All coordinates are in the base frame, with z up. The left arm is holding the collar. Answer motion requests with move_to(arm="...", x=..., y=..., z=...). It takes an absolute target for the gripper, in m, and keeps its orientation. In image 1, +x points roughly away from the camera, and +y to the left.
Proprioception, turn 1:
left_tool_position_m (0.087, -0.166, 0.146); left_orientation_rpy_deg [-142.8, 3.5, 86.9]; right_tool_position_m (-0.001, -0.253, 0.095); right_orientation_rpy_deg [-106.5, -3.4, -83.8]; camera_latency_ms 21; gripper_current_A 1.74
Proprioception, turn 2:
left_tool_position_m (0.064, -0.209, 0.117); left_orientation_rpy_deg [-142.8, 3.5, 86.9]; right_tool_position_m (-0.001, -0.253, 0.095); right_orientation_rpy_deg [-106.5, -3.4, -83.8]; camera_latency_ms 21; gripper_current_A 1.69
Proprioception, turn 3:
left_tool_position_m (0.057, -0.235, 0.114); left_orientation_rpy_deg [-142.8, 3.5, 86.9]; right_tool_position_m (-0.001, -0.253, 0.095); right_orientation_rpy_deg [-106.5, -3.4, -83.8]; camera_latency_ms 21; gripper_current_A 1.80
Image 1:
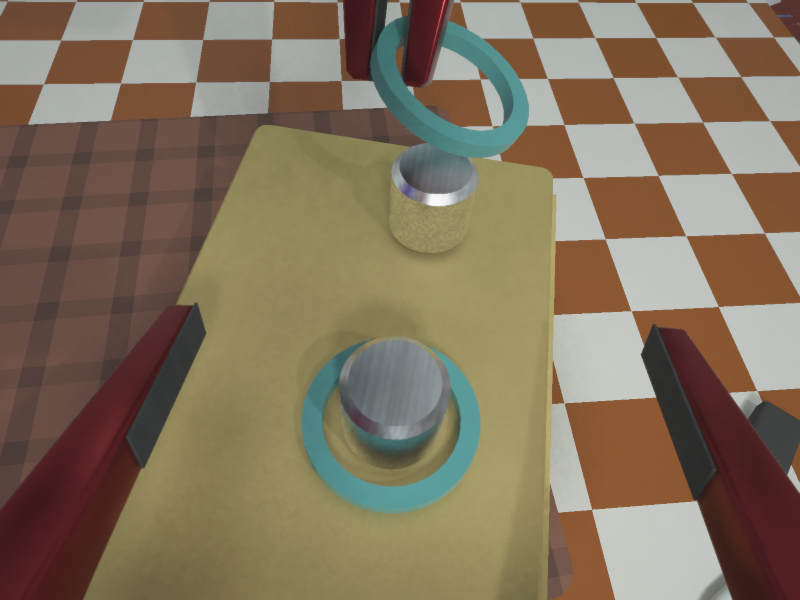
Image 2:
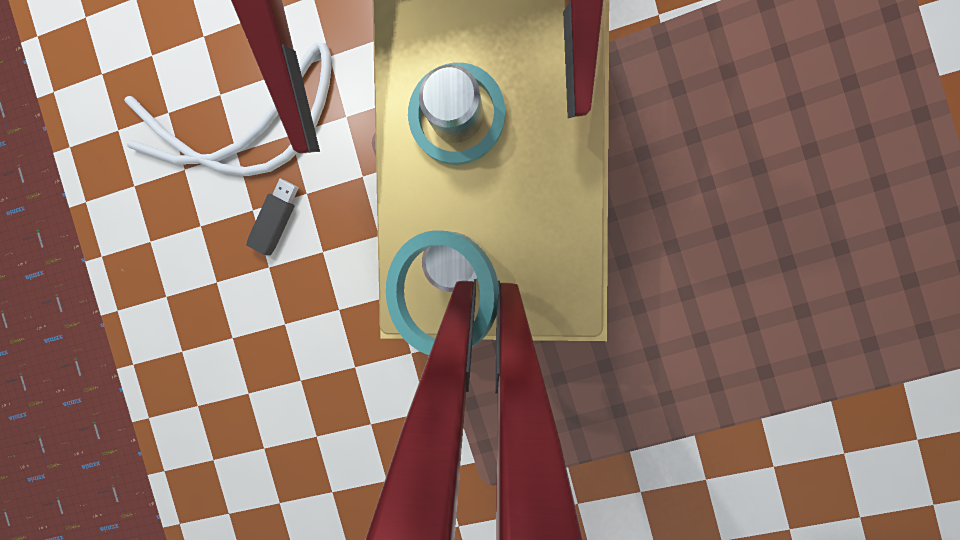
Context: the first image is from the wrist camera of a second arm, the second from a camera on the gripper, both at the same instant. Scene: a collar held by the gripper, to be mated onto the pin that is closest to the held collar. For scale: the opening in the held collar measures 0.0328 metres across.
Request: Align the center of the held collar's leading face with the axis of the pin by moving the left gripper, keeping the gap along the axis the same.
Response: move_to(arm="left", x=0.047, y=-0.235, z=0.114)

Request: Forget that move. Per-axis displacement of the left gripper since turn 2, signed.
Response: (-0.007, -0.026, -0.003)

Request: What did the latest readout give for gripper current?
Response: 1.80 A

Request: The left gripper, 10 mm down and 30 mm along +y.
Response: move_to(arm="left", x=0.057, y=-0.205, z=0.104)
